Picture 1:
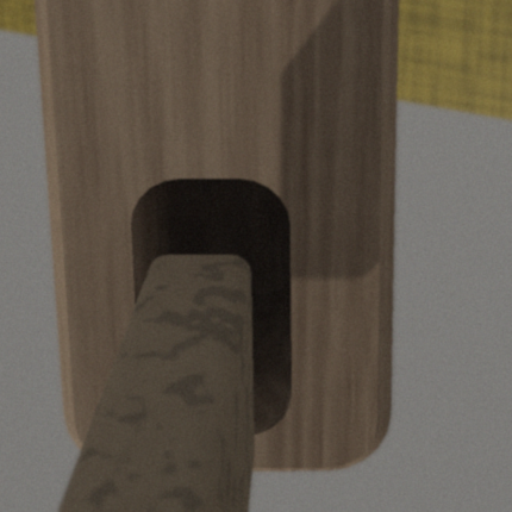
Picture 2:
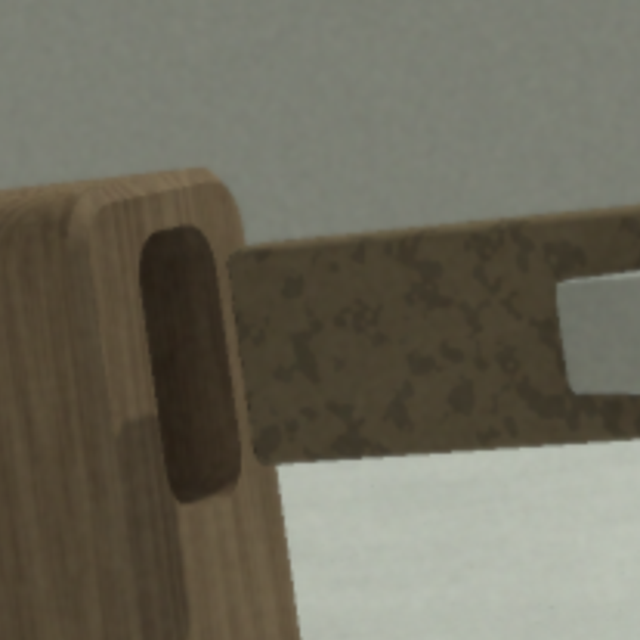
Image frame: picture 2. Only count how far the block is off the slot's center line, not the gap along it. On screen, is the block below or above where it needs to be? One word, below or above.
above

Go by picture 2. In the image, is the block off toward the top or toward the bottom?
Top
